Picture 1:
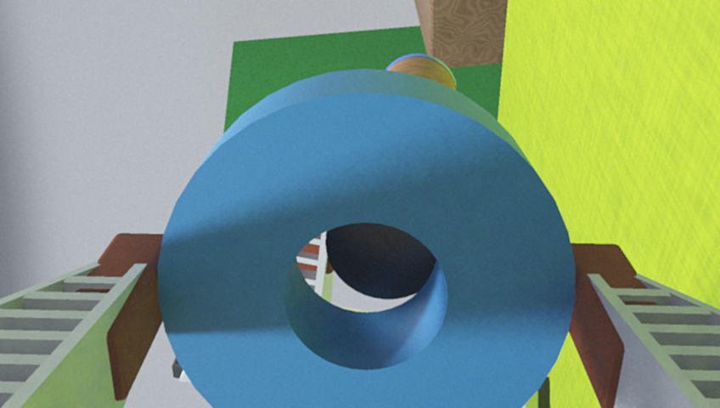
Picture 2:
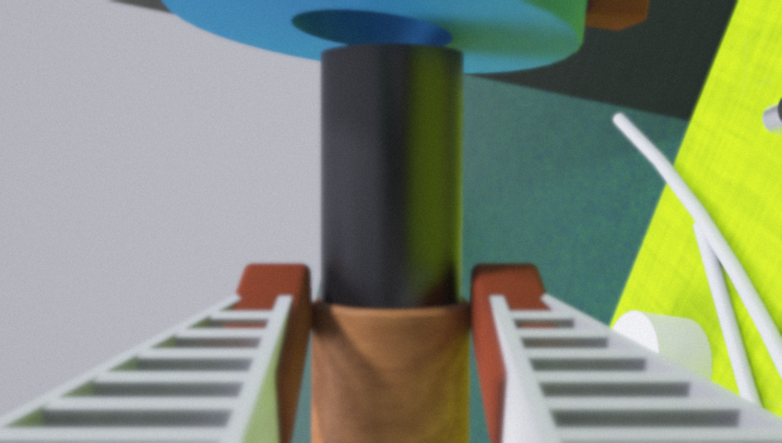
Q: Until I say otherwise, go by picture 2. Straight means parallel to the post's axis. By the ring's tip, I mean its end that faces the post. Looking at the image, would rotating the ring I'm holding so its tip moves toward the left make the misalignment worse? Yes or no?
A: Yes
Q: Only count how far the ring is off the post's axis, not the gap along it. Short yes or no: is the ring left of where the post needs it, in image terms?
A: Yes
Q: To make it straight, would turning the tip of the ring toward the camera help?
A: No
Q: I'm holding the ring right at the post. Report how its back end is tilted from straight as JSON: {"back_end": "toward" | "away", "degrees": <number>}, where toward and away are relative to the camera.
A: {"back_end": "away", "degrees": 3}
